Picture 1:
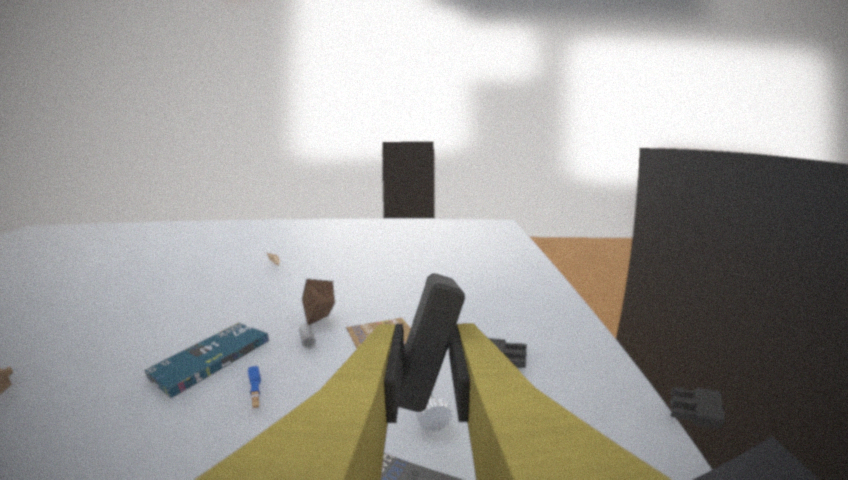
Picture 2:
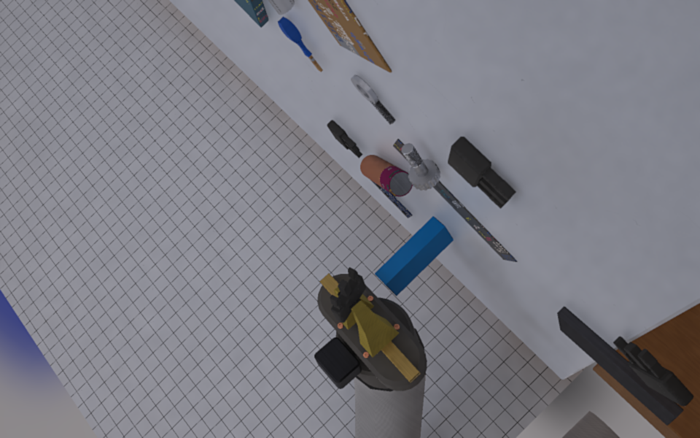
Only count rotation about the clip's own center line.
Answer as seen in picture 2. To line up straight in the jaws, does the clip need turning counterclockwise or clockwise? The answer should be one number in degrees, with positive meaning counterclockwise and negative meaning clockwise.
-19

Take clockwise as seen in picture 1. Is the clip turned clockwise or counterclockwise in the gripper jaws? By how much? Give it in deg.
Clockwise, 19°

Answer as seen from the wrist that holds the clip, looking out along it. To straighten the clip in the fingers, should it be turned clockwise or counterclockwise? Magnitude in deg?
Counterclockwise, 19°
